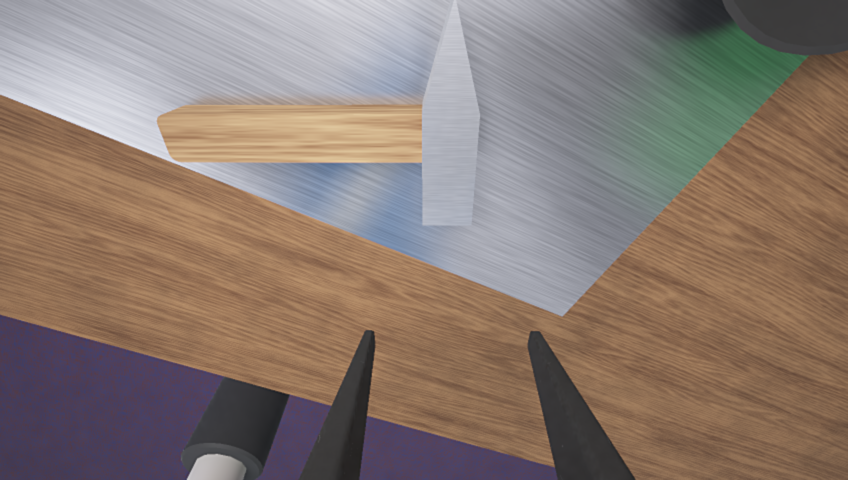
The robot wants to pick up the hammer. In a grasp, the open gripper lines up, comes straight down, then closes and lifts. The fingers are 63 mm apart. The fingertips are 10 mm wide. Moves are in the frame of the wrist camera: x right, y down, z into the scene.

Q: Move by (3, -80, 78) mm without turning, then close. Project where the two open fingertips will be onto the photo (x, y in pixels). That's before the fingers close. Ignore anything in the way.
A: (397, 175) and (498, 175)

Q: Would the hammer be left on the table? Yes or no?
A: No
